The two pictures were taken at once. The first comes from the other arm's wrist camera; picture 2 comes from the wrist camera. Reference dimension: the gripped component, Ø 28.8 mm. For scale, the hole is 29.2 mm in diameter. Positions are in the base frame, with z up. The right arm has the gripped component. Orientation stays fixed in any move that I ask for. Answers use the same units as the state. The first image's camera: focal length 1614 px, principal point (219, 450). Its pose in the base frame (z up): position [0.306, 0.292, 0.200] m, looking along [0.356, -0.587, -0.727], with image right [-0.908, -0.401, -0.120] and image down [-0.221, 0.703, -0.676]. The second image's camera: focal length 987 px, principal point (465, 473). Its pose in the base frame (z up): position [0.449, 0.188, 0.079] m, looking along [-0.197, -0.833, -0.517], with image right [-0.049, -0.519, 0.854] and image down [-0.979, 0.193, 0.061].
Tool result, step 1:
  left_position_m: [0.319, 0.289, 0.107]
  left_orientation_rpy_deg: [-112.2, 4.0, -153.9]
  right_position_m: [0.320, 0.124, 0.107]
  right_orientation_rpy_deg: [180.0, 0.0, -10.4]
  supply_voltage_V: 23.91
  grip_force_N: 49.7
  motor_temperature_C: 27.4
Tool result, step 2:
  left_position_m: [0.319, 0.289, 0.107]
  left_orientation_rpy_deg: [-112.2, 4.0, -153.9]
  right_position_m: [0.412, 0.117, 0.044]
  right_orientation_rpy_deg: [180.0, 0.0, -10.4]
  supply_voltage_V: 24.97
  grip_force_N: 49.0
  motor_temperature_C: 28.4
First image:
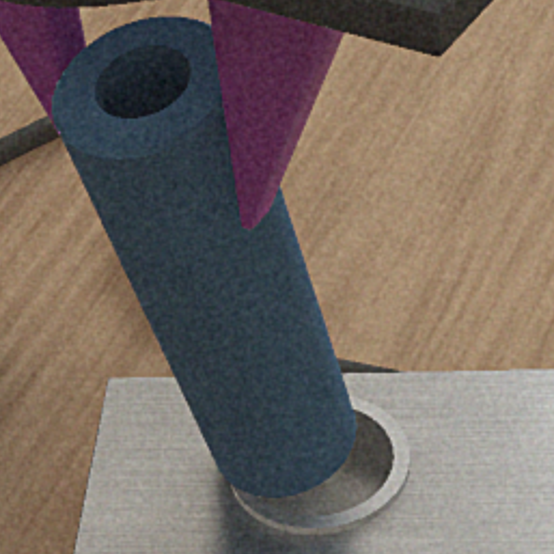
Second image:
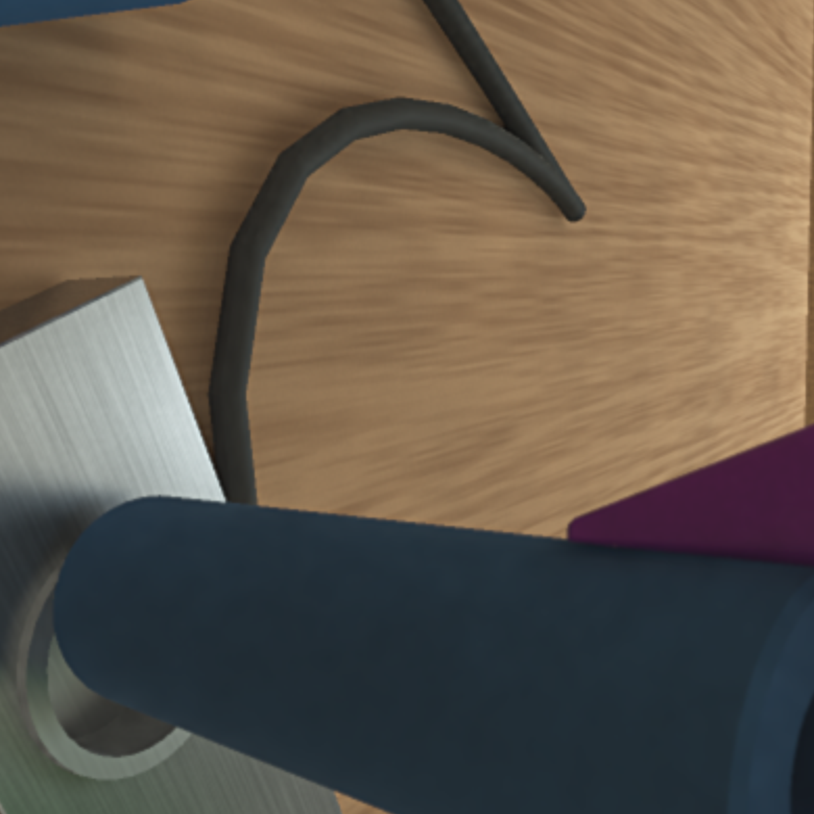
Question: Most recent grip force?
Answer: 49.0 N
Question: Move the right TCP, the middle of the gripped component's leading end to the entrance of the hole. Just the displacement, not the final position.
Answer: [-0.008, 0.001, -0.003]
